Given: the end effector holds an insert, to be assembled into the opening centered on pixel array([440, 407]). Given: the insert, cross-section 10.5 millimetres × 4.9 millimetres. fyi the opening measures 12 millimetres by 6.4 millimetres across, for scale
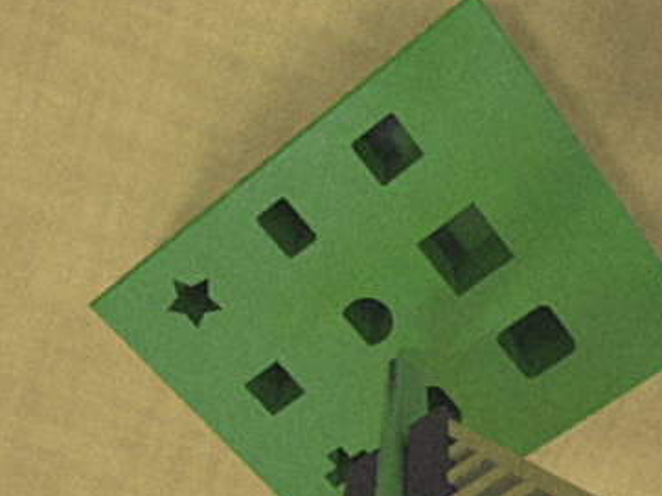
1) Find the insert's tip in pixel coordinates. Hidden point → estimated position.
[406, 378]
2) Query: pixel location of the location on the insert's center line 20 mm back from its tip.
[405, 425]
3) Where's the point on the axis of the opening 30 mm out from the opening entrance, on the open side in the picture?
[446, 491]
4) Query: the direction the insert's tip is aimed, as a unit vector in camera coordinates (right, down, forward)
[0.00, -0.29, 0.96]
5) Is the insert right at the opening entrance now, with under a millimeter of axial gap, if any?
No
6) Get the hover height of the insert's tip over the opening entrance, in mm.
6.4
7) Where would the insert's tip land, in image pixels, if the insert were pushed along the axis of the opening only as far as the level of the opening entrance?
[406, 364]
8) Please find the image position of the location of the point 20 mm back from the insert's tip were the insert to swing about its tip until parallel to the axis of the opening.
[405, 429]
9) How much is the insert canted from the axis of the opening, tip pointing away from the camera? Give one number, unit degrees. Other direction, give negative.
+3
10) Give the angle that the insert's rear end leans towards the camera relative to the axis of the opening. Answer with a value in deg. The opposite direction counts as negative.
+3
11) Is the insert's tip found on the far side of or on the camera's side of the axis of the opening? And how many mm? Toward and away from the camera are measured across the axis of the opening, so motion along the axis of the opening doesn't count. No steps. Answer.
10.6 mm to the camera's side
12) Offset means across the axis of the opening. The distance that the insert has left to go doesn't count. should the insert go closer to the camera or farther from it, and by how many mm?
farther from the camera, 10.6 mm
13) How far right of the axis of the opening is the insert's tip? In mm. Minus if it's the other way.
-6.9
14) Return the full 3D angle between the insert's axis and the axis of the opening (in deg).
3
